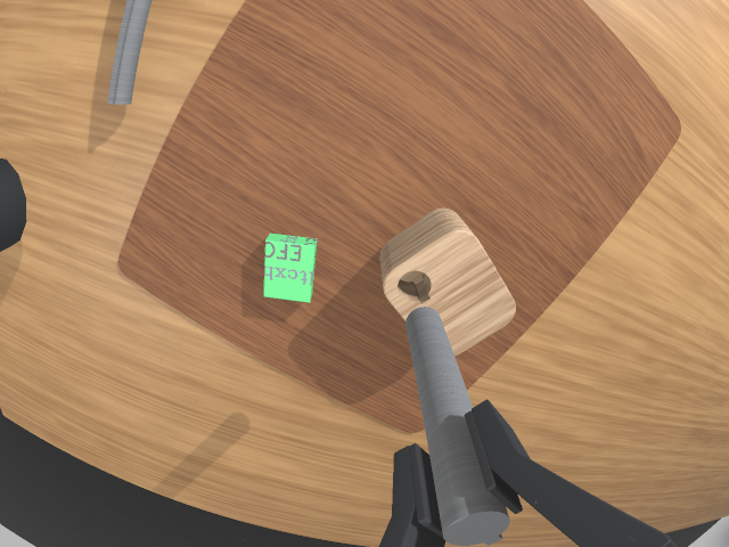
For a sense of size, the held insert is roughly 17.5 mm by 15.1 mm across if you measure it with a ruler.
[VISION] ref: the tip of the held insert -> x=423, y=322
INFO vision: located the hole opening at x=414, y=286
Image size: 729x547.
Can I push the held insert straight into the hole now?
No. Swing the held insert's back end 4° to the far side, pivoting on its tip. Twist it 3° clockwise, as seen from its back end. Then push it straight in.
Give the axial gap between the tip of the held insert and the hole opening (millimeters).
35 mm
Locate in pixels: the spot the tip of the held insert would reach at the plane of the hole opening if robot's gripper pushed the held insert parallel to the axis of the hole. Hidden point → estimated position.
x=413, y=285
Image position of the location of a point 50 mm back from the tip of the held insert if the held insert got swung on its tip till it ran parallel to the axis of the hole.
x=444, y=405
